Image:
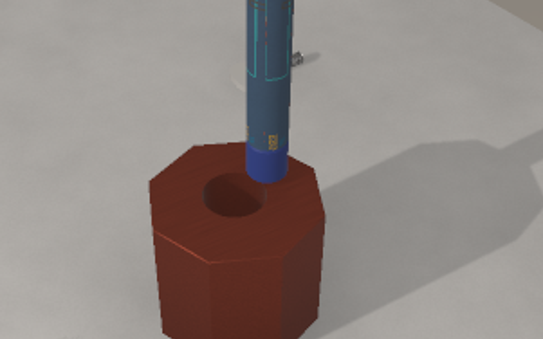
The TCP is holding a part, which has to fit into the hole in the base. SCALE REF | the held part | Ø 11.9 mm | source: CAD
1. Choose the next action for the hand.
Shift the part 9.3 mm left and 8.1 mm towards the camera. Then slide it straight in.
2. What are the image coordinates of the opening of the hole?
[234, 194]
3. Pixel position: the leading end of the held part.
[266, 171]
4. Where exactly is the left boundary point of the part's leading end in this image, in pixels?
[249, 171]
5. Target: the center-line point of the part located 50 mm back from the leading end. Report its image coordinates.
[269, 25]
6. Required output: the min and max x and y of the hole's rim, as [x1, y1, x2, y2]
[202, 172, 266, 217]
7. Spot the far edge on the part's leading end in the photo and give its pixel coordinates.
[266, 160]
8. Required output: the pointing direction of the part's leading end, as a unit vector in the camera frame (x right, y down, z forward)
[-0.02, 0.69, 0.73]
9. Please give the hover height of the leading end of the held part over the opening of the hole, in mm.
1.5 mm
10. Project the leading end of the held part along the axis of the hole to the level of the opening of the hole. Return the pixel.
[266, 175]
